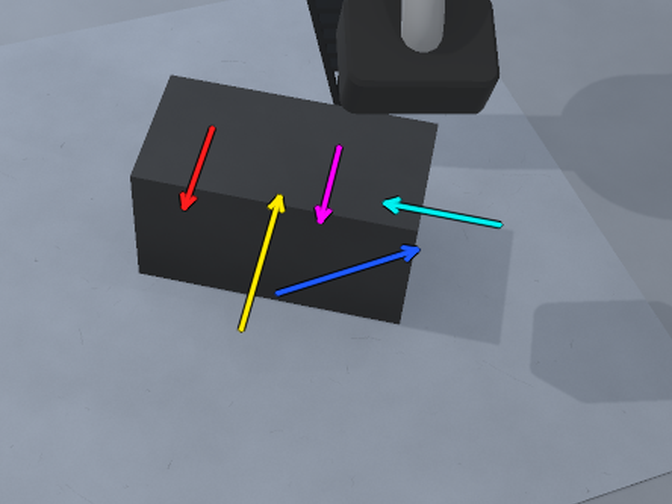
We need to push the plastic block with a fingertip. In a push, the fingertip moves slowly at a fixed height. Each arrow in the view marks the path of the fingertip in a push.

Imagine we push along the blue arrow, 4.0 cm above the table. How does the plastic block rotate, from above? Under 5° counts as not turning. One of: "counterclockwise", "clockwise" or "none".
counterclockwise
